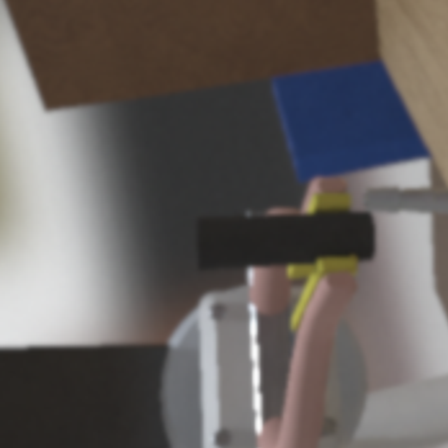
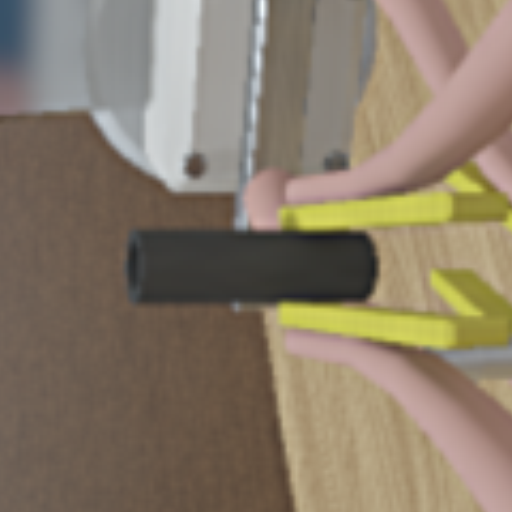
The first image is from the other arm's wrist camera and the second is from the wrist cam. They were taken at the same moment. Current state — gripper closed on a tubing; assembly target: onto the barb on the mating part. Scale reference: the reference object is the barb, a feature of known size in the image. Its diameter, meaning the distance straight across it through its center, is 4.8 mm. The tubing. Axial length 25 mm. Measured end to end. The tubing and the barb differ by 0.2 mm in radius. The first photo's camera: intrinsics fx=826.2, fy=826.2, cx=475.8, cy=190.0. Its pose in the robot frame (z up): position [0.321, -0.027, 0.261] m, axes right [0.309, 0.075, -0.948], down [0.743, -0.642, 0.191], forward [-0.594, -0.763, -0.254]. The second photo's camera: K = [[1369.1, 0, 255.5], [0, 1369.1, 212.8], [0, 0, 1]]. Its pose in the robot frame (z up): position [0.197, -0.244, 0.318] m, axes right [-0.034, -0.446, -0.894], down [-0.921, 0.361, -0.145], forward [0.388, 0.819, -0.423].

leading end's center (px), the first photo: [371, 235]
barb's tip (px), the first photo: [365, 199]
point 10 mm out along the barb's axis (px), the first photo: [304, 198]
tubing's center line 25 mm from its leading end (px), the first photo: [197, 243]
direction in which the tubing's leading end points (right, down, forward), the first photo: [0.95, -0.03, 0.33]
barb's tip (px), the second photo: [423, 364]
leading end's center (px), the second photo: [365, 266]
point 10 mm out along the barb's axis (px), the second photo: [328, 371]
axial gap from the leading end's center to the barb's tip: 1.3 mm
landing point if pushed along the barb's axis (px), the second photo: [377, 266]
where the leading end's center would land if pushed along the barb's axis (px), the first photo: [380, 235]
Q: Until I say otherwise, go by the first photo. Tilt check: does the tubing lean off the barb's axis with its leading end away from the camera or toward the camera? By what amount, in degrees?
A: away, 1°
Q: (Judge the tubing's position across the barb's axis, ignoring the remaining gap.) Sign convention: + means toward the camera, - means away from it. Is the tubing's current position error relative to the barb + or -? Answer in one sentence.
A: The error is +.
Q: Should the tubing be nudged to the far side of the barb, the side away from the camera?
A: Yes
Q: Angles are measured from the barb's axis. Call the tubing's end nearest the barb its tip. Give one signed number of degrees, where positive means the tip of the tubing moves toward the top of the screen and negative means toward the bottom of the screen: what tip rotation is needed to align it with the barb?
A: -2
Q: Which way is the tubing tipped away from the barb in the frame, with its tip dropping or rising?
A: rising
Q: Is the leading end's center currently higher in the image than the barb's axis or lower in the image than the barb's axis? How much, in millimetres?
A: lower, 5.8 mm
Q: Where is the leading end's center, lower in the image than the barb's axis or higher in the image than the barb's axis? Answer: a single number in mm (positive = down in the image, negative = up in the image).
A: 5.8
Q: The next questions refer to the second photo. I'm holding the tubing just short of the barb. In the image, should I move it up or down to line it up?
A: down
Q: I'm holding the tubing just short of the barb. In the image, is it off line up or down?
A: up
